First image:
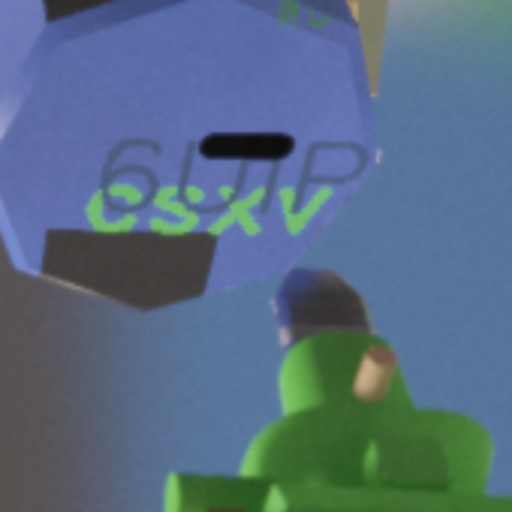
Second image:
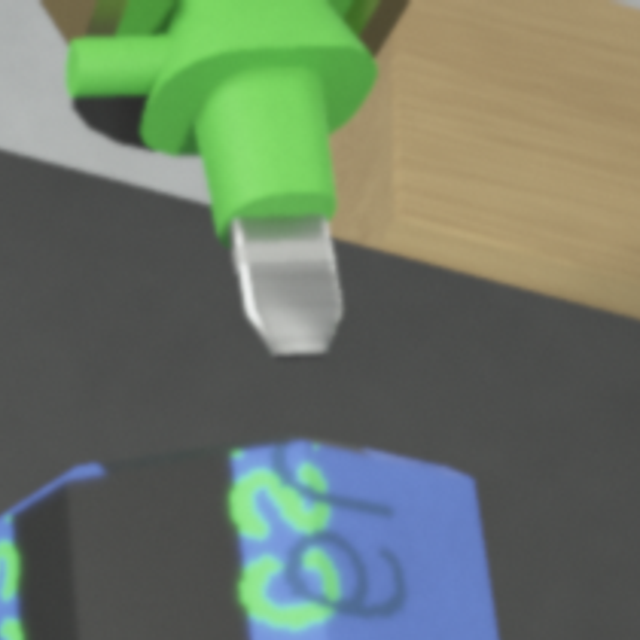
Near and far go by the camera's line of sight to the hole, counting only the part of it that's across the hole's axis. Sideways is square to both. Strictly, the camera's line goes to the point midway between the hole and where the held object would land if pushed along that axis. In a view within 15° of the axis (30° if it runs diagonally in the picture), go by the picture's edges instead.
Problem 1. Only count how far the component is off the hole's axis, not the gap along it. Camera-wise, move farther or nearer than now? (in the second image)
Farther
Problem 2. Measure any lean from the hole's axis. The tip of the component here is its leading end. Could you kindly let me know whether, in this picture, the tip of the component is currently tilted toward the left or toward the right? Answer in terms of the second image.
The tip is tilted toward the right.
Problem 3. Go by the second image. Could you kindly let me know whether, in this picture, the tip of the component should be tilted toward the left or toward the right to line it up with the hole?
The tip should be tilted toward the left.
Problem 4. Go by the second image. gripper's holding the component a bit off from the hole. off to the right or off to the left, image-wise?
to the right
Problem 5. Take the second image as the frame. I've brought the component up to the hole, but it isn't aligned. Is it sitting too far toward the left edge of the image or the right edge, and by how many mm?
The right edge, 4.5 mm
